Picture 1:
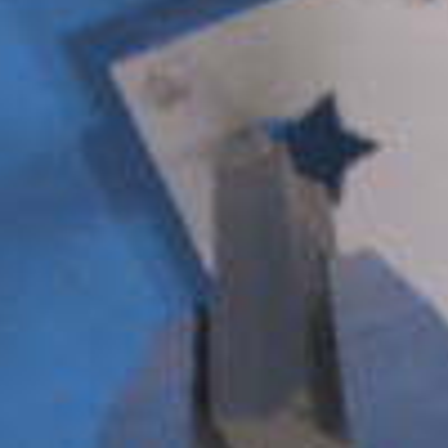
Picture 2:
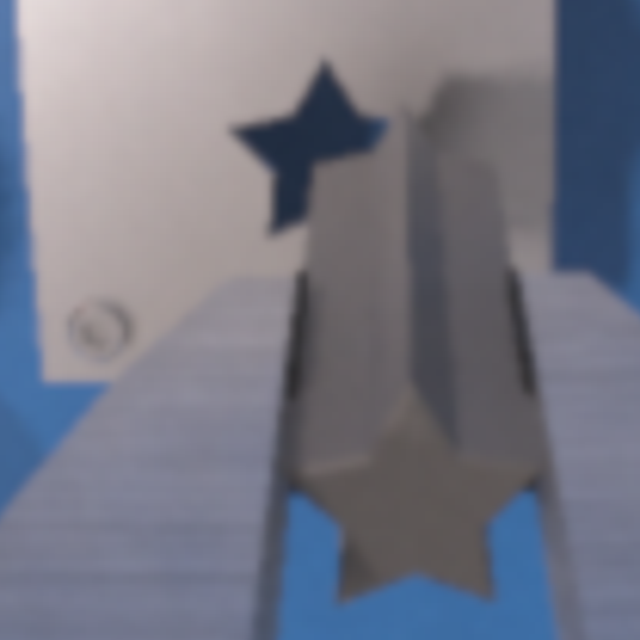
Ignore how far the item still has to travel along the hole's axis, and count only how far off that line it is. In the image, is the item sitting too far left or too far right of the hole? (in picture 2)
Right
